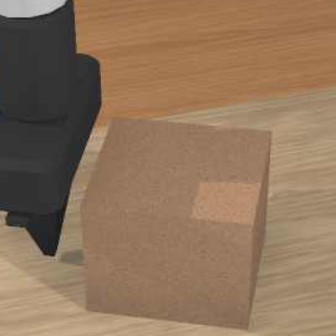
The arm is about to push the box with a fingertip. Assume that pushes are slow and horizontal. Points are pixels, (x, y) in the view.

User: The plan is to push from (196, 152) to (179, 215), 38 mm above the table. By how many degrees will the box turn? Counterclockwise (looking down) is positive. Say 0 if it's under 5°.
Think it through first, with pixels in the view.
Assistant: In the view, it goes mostly down.
The center of mass is at (178, 221).
The push's line passes through the center of mass.
Pushing down, through the center of mass, slides it with almost no turn.
Answer: 0
